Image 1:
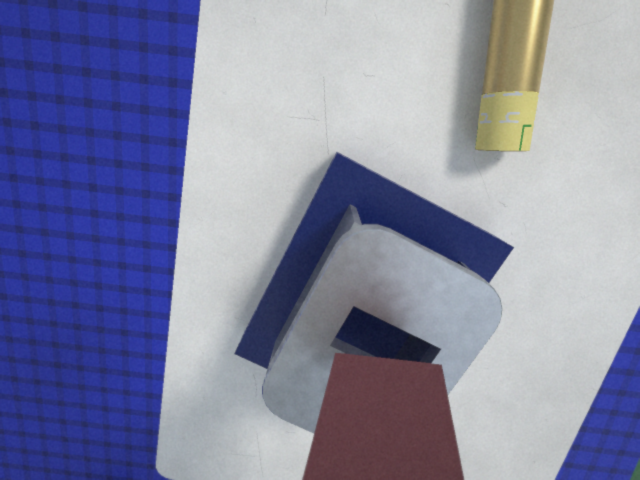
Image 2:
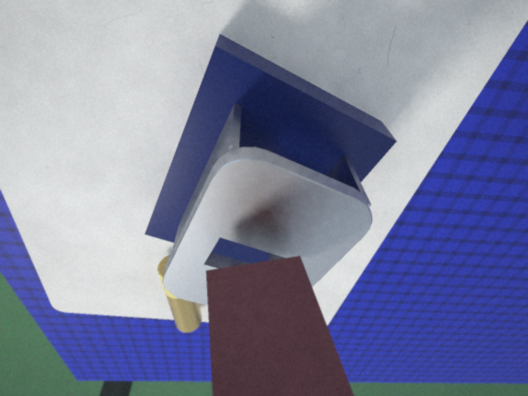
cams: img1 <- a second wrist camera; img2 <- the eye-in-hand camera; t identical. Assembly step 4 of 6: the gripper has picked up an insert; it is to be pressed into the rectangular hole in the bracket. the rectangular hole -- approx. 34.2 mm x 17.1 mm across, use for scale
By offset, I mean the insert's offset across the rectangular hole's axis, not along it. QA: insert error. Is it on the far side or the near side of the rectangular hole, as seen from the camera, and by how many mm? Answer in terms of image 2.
Near side, 5.1 mm
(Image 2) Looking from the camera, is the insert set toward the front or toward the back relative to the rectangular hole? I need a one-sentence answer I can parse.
It is set toward the front.
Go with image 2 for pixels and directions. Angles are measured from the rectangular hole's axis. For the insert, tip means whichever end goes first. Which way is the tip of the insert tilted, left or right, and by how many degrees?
Left, 9 degrees
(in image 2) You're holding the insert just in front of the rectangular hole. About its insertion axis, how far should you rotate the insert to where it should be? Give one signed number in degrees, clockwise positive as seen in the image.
+27°
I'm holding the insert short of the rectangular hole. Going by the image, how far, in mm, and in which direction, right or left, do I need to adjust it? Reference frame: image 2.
1.0 mm, left
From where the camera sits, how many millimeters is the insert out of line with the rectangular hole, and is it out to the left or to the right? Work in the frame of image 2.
1.0 mm, to the right
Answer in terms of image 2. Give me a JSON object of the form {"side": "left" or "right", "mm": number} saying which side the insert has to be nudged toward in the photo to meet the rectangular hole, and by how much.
{"side": "left", "mm": 1.0}
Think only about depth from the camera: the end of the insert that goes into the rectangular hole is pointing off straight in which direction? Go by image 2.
Away from the camera
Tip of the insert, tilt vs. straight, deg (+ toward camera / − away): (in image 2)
-2°
